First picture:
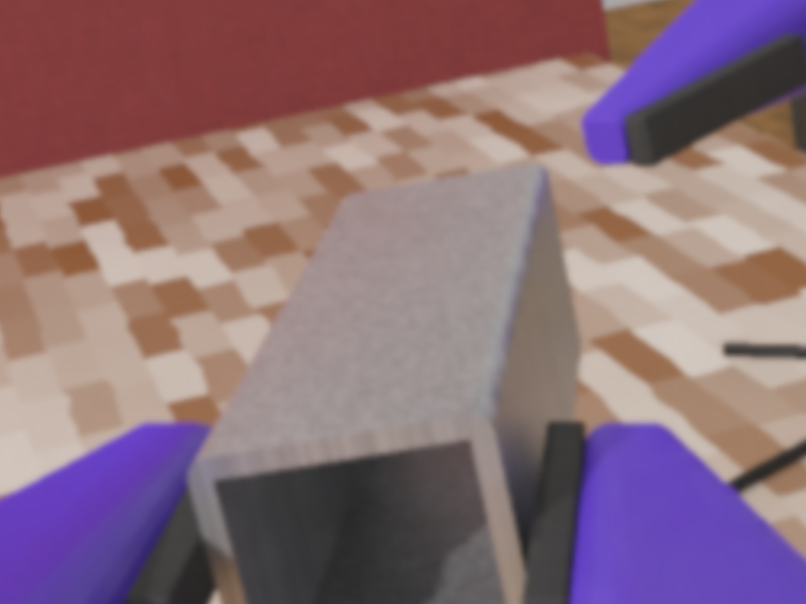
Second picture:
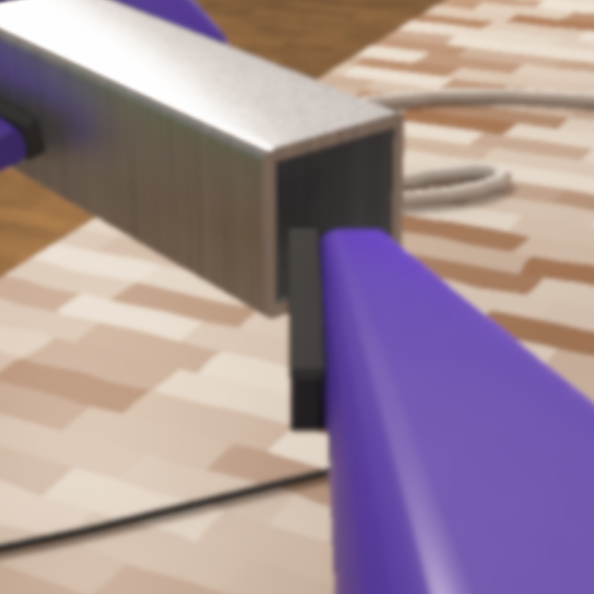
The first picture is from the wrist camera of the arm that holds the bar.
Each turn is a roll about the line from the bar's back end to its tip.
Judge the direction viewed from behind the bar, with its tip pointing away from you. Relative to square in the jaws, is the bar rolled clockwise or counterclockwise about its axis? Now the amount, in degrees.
Counterclockwise, 9.8°
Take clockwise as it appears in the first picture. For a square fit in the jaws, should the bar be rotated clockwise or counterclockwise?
Clockwise
